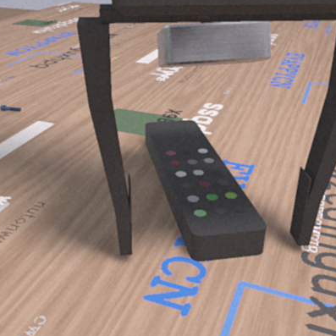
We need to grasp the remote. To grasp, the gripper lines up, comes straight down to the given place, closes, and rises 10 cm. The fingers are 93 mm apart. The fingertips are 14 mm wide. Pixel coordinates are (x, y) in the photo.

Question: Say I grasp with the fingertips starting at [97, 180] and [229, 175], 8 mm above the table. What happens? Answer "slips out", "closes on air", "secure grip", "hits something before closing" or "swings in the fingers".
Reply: secure grip
